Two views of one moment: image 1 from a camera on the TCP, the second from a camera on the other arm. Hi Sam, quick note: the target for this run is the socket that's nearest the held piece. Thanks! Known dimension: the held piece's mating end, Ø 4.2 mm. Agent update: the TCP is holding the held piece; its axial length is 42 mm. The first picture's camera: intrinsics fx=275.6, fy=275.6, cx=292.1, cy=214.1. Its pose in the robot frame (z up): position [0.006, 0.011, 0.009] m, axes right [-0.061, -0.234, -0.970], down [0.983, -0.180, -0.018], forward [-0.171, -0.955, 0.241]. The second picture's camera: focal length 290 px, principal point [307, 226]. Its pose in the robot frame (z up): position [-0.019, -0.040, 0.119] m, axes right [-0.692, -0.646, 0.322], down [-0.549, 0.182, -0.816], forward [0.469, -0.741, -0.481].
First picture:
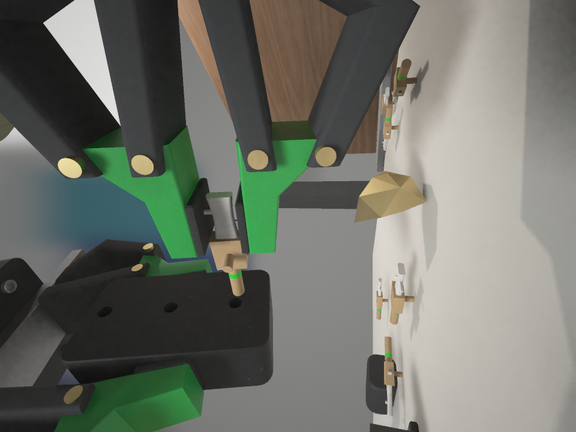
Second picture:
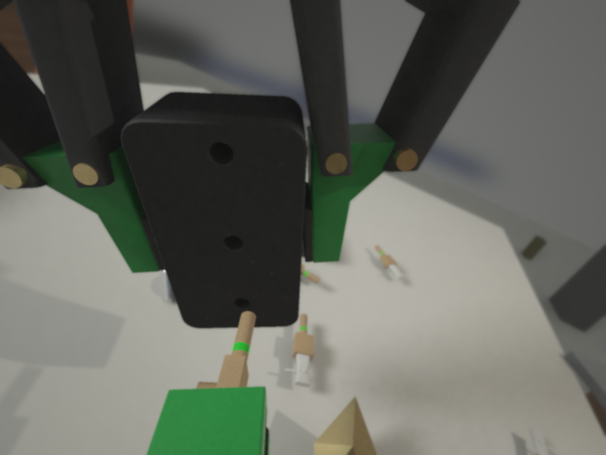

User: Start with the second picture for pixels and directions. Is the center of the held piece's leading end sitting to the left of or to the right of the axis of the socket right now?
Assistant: Right
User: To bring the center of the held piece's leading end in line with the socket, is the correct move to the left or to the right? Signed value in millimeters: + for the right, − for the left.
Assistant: -2
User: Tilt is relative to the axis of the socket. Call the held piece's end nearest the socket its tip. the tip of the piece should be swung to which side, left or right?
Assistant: left
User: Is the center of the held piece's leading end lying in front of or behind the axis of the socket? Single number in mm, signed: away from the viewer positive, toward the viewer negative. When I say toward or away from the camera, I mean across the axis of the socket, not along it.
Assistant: +1
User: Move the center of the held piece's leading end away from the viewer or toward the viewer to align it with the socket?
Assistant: Toward
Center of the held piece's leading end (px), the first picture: [238, 291]
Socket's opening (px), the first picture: [235, 302]
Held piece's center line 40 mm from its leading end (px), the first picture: [220, 200]
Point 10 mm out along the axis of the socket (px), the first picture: [231, 282]
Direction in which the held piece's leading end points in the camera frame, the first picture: [0.01, 0.80, 0.60]
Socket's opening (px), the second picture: [241, 303]
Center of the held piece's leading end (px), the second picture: [248, 315]
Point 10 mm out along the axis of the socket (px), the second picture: [236, 334]
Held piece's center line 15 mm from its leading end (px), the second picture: [237, 367]
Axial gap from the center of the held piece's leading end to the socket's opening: 3 mm
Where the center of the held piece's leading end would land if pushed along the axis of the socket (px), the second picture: [249, 306]
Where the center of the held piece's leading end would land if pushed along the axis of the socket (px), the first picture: [239, 297]
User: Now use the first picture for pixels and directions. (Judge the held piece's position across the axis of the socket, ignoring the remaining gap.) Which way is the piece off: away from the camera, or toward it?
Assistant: away
